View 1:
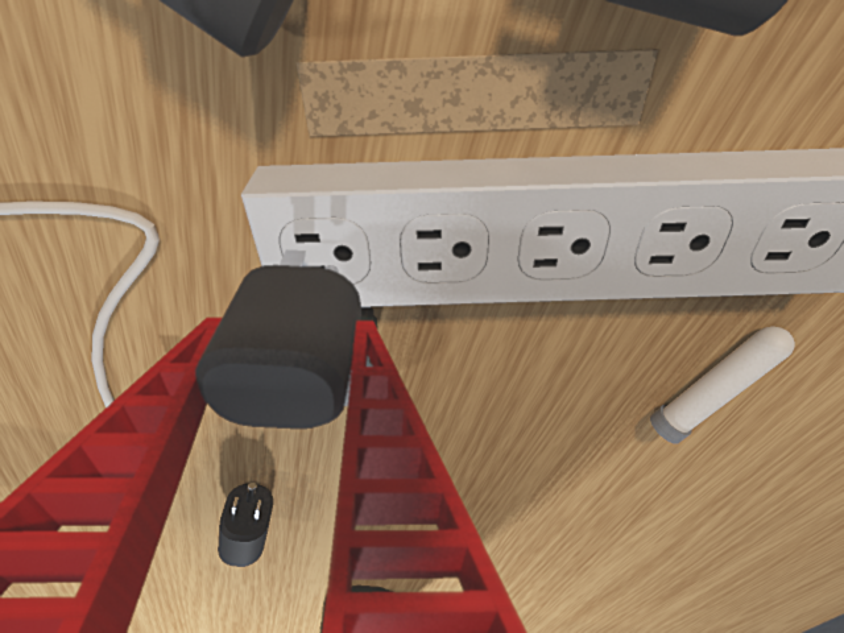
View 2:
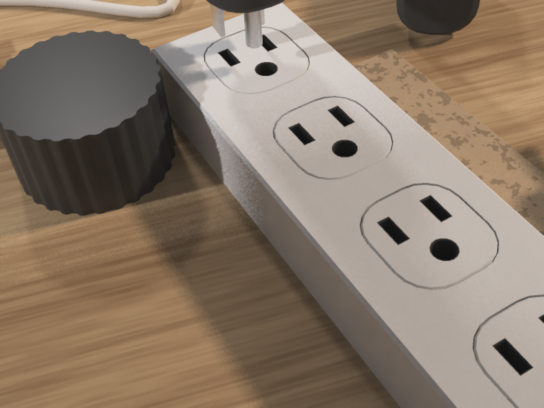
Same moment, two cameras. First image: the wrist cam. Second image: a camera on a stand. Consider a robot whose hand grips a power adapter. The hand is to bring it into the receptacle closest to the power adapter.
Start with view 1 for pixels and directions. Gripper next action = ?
Tilt the power adapter's rear end 2.0° right, pivoting on its leading end. Twist it 5.1° counterclockwise, as seen from its rear end. Move the power adapter 2.5 mm right and 2.2 mm toward the camera. Then push it straight in.
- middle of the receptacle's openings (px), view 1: [325, 254]
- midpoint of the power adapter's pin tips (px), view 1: [313, 269]
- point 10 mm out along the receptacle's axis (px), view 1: [321, 270]
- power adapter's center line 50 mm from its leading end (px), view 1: [275, 379]
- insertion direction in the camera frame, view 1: [-0.01, -0.65, 0.76]
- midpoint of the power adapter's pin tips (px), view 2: [245, 34]
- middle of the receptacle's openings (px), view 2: [256, 58]
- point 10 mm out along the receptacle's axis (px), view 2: [253, 30]
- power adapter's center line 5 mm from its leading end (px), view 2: [244, 19]
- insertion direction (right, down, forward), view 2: [0.05, 0.67, 0.74]
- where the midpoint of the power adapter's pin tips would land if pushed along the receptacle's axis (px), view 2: [247, 54]
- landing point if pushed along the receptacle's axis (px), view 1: [317, 257]
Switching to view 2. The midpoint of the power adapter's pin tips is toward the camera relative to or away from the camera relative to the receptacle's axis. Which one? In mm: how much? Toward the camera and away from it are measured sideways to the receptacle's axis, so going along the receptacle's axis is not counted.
away, 2.3 mm
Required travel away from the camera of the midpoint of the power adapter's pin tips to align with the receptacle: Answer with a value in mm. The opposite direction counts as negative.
-2.3
